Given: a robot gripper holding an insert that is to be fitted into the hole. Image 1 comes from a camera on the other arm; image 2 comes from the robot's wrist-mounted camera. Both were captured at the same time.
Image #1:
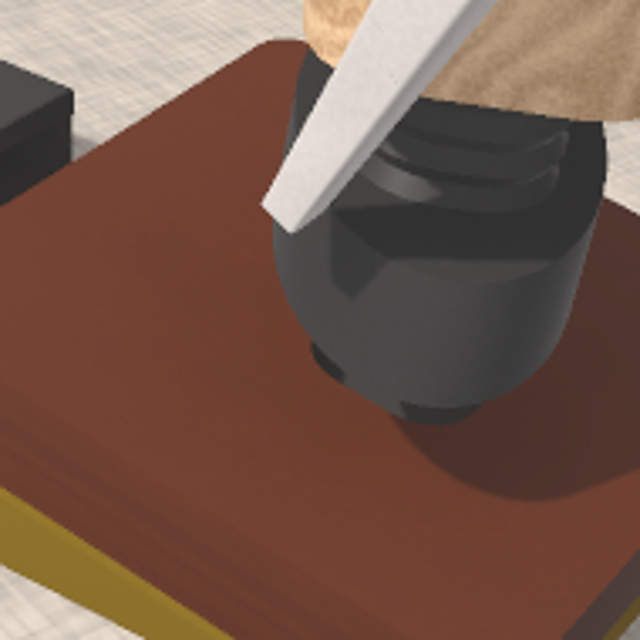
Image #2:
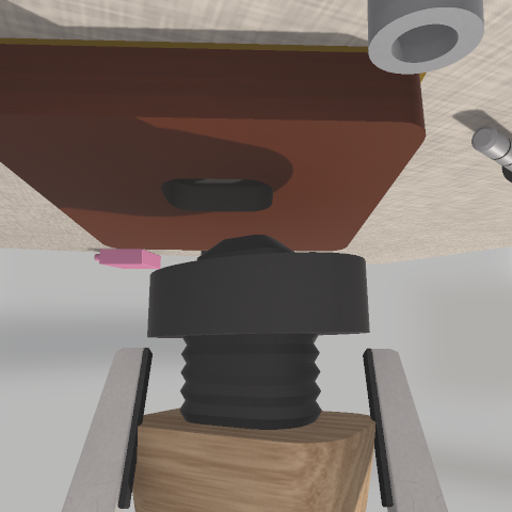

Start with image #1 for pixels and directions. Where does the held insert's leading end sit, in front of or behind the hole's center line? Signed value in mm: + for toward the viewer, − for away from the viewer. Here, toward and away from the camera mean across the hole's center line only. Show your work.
Image #1: leading end at (410, 293), hole at (424, 343)
Image #2: leading end at (249, 241), hole at (218, 196)
Let g be the gap along the axis, d the offset away from image #1's camera, and s the offset to the right in image #1
s ≈ -3.3 mm
In image #1 it looks 4.9 mm out along the axis: 0.8 g + 0.61 d = 4.9
In image #2 it looks 8.0 mm across the axis (right is positive): -0.89 d - 0.45 s = 8.0
Solving: g = 11.7 mm, d = -7.3 mm
So: 7.3

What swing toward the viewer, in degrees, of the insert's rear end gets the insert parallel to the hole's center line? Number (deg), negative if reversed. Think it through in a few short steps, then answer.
If it were straight, the insert would be seen about 54° from end-on
It's seen about 54° from end-on
Its rear end leans 54 - 54 = 0°
So: 0

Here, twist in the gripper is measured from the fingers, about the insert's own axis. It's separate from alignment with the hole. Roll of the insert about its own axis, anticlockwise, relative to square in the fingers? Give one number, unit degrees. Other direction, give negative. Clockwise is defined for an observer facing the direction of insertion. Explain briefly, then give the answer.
Across its leading end, its midline runs from (368, 287) to (451, 299)
Square in the fingers, that would run from (375, 275) to (446, 311)
So it's rolled about 31° anticlockwise
So: 31

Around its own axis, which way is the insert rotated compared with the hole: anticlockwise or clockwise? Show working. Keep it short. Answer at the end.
Across its leading end, its midline runs from (368, 287) to (451, 299)
Matched to the hole, that would run from (375, 275) to (446, 311)
So it's rolled about 31° anticlockwise
So: Anticlockwise

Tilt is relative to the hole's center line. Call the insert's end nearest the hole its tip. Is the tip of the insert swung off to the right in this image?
Yes.

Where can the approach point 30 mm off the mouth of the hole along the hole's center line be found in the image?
(489, 136)

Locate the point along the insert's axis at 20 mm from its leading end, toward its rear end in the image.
(444, 146)

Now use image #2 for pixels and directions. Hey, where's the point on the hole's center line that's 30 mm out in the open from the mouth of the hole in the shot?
(214, 313)

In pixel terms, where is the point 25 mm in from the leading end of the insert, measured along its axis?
(249, 342)

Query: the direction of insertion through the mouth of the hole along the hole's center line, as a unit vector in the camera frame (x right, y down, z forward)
[0.00, -0.97, 0.26]

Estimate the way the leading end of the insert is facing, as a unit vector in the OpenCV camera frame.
[-0.01, -0.98, 0.21]

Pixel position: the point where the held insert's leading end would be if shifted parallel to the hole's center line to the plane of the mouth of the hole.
(250, 197)

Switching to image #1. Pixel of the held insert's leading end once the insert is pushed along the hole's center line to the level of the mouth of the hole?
(386, 371)

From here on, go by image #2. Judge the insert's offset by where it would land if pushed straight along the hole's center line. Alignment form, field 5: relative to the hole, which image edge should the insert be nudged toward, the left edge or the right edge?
Left edge
